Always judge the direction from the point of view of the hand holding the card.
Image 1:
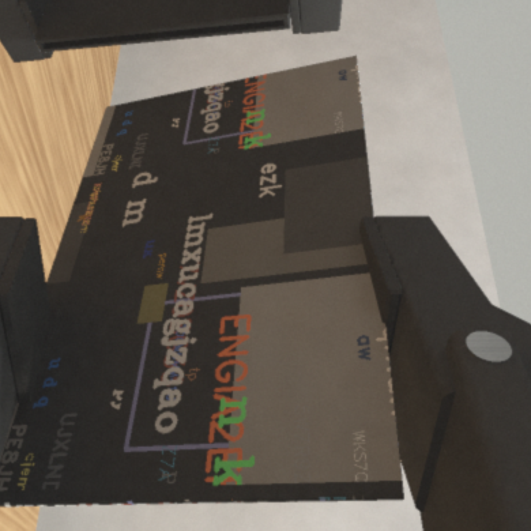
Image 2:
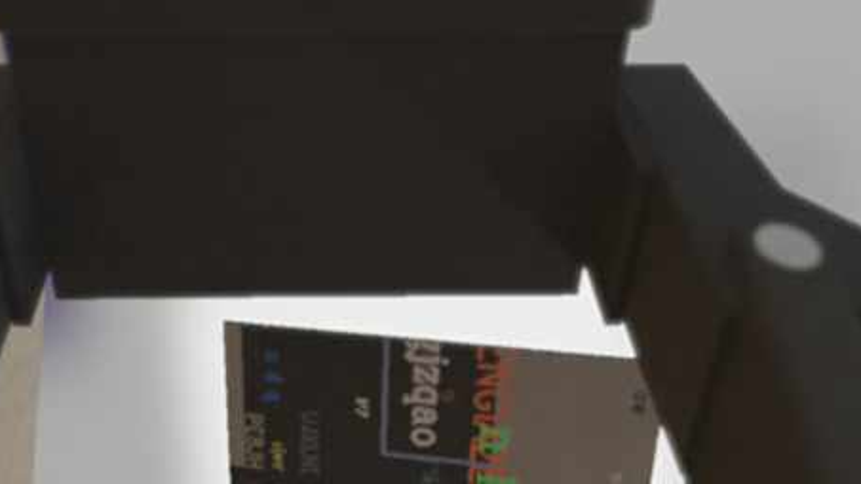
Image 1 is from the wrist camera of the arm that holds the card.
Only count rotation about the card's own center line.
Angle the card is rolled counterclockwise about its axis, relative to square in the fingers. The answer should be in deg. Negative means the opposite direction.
+18
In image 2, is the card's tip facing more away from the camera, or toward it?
toward
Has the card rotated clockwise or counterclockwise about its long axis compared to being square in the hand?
counterclockwise
